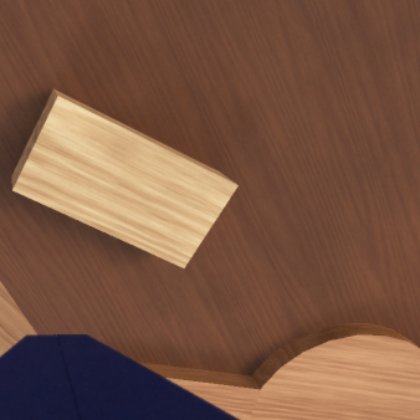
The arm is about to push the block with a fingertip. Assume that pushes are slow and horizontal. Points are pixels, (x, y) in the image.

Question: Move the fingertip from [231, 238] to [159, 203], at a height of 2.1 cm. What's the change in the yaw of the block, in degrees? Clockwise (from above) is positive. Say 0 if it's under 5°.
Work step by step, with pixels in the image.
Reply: In the image, it goes mostly left.
The center of mass is at [120, 180]. Projected to the push's height, it's at [122, 184].
The push's line passes through the center of mass.
Pushing left, through the center of mass, slides it with almost no turn.
Answer: 0
